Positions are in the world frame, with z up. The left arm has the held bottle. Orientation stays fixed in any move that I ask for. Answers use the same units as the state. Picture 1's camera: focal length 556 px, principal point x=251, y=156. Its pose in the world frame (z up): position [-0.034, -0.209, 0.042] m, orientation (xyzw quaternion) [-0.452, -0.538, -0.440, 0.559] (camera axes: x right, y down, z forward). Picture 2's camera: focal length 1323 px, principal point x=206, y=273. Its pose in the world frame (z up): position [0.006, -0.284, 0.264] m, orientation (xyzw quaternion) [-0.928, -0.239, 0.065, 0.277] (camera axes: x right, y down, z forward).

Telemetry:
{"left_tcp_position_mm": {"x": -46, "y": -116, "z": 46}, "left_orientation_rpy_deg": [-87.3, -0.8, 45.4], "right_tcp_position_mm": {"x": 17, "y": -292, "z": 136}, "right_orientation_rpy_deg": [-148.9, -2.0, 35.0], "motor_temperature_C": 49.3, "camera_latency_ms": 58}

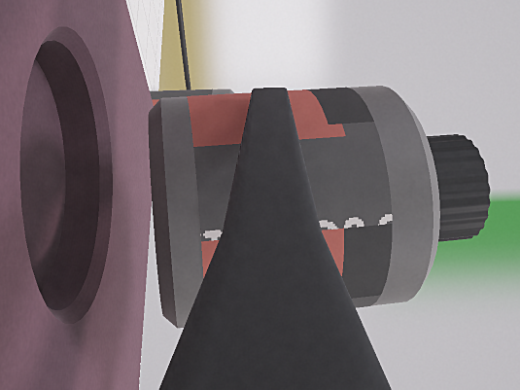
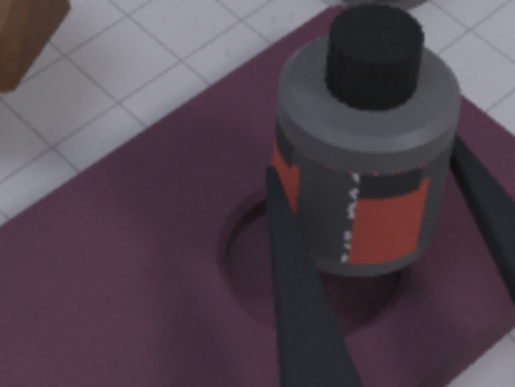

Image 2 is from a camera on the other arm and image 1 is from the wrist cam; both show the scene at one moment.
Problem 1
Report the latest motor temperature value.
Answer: 49.3 C
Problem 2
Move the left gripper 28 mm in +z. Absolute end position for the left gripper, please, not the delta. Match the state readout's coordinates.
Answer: {"x": -46, "y": -116, "z": 74}
